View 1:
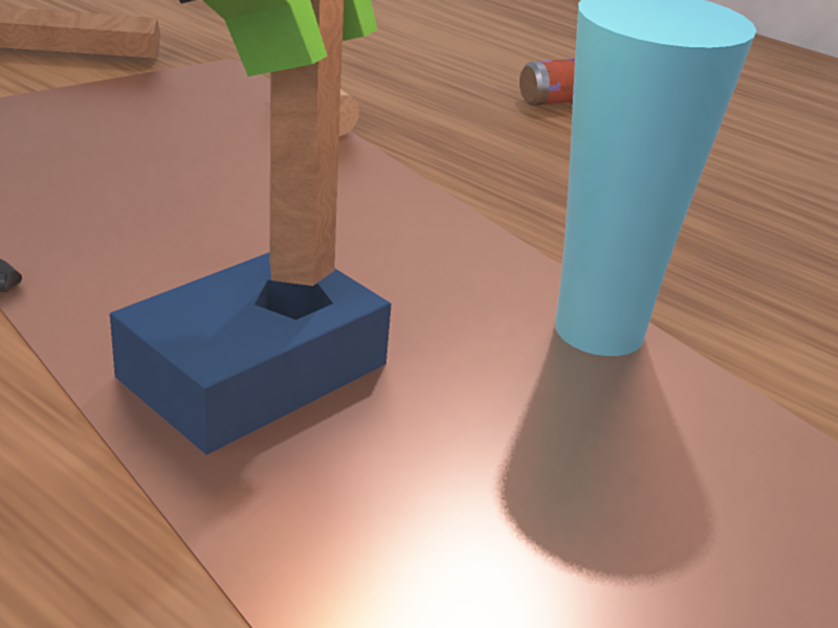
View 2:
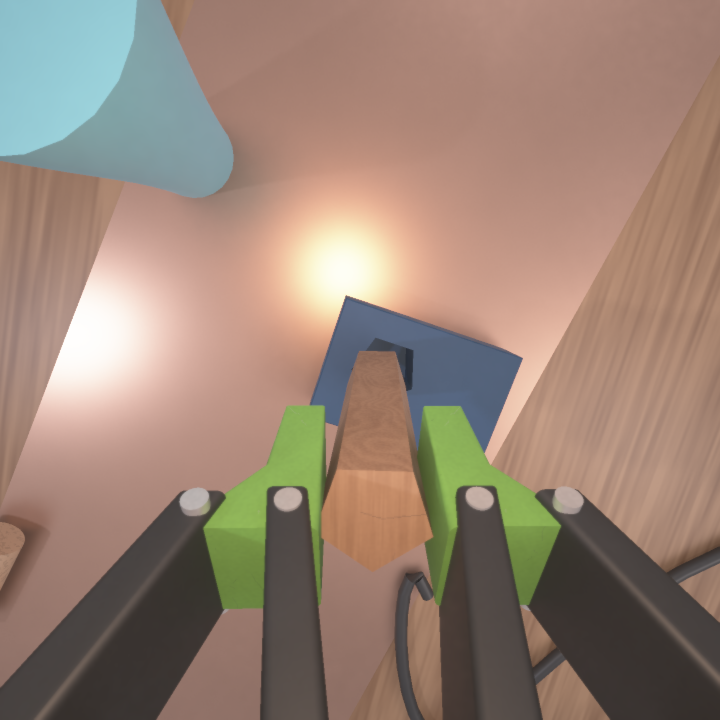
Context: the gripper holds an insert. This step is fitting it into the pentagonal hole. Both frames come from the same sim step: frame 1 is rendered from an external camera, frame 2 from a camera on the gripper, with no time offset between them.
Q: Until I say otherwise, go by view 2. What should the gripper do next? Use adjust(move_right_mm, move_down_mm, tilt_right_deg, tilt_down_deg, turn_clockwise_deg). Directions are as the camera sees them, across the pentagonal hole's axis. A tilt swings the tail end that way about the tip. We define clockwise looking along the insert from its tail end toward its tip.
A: adjust(4.1, -0.4, 4, -3, 18)
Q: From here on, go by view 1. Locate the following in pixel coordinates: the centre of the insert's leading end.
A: (299, 270)
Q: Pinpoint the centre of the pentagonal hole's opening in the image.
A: (293, 297)
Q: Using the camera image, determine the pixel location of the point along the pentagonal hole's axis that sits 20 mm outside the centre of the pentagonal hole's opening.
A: (294, 244)
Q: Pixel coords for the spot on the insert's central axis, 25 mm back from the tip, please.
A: (300, 200)
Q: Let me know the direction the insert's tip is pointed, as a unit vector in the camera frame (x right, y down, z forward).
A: [-0.07, 0.88, 0.47]
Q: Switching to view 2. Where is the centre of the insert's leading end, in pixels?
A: (376, 375)
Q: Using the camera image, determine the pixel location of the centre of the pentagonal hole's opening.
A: (385, 369)
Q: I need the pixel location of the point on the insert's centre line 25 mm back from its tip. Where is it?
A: (376, 395)
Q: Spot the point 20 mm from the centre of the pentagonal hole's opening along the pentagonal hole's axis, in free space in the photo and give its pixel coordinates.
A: (390, 381)
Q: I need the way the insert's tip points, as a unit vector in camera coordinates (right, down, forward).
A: [0.04, -0.24, 0.97]
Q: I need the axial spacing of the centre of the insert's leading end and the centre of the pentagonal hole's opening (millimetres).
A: 8.0 mm
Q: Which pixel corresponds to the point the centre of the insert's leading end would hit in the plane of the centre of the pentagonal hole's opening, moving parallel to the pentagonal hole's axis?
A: (375, 370)
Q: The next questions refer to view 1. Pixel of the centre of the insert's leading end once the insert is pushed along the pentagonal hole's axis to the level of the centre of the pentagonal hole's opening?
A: (298, 291)
